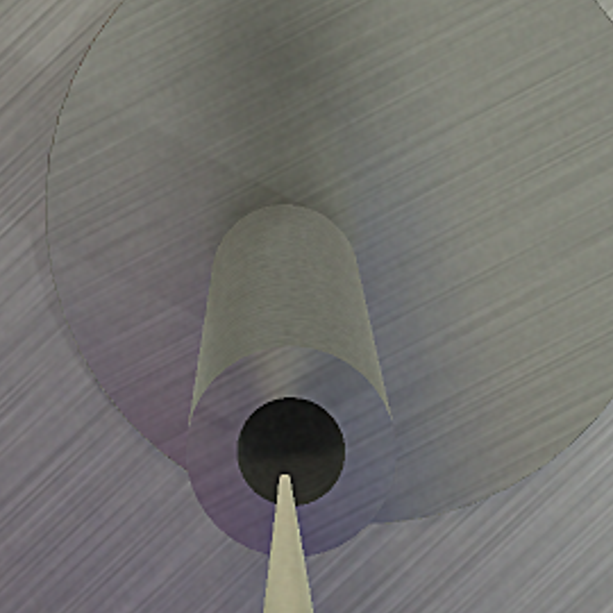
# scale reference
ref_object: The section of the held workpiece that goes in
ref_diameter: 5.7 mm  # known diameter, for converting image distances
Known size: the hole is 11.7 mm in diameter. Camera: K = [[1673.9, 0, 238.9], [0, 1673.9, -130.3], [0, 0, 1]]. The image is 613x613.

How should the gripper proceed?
It's lined up and straight, so push it straight in.
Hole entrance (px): x=291, y=451
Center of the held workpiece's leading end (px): x=284, y=479
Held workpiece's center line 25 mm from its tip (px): x=287, y=582
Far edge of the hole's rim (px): x=292, y=506
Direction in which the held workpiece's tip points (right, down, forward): [0.02, 0.00, 1.00]
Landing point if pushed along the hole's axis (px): x=284, y=454
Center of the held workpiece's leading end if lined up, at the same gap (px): x=291, y=477
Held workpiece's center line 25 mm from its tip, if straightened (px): x=287, y=581
